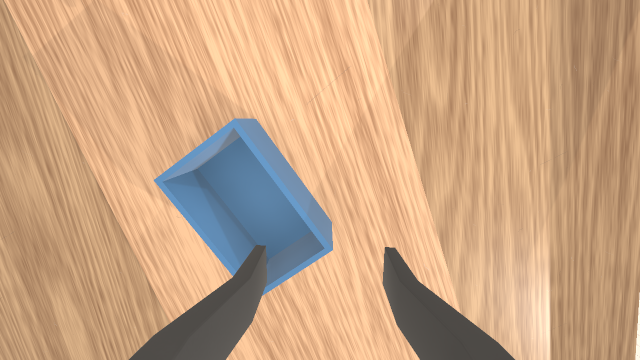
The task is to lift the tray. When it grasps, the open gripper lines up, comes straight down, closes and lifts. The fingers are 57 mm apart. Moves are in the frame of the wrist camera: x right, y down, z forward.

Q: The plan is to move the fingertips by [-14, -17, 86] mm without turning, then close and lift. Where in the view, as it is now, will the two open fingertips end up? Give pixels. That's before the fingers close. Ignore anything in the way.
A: [268, 210] and [341, 211]

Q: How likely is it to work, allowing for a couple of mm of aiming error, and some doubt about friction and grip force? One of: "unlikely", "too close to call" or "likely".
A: likely

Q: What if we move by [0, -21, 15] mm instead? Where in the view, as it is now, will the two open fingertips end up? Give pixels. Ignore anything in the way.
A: [271, 218] and [377, 219]

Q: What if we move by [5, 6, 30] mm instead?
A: [283, 259] and [380, 261]

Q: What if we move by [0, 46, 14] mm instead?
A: [271, 342] and [377, 344]

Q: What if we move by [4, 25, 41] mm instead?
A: [284, 284] and [374, 285]

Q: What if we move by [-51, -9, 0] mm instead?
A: [161, 246] and [277, 248]

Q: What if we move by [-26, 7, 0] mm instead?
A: [212, 279] and [329, 281]

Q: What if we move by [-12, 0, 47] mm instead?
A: [260, 243] and [348, 244]
